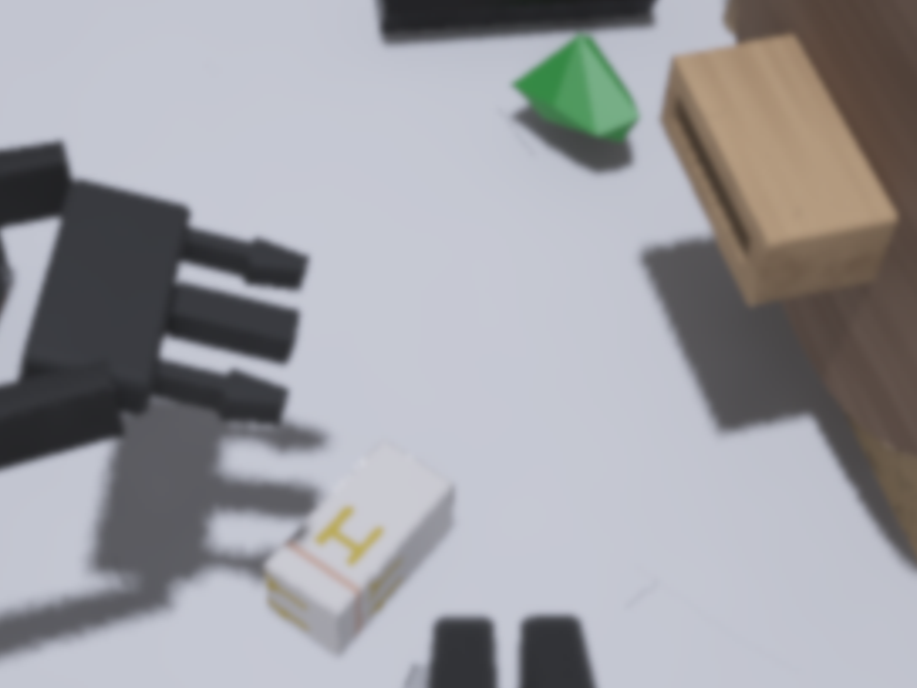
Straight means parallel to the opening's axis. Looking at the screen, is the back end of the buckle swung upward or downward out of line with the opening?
upward
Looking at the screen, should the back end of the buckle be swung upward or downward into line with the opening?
downward
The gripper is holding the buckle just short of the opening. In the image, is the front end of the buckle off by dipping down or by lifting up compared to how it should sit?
down
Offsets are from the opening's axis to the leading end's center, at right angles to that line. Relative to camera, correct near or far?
Far
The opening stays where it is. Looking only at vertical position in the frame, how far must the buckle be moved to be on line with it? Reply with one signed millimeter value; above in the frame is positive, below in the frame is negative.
+13 mm
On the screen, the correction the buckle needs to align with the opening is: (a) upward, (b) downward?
(a) upward
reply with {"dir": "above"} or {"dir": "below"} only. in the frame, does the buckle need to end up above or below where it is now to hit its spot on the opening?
{"dir": "above"}
